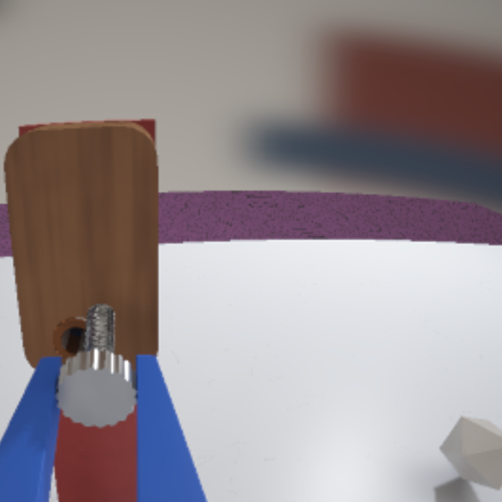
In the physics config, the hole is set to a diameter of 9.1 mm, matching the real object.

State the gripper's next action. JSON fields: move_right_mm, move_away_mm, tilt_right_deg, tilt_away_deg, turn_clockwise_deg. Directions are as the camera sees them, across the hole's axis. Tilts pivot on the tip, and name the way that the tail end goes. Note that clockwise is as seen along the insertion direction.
{"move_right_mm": -5.5, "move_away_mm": 10.4, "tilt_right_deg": -3, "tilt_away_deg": -11, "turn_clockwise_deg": 0}
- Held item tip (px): (100, 314)
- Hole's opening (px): (76, 341)
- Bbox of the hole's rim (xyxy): [60, 327, 91, 354]
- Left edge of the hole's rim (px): (61, 338)
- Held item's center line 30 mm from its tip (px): (97, 385)
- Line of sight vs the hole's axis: 27°
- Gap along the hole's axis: 2 mm
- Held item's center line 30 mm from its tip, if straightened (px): (93, 365)
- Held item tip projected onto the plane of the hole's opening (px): (101, 312)
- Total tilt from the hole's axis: 11°
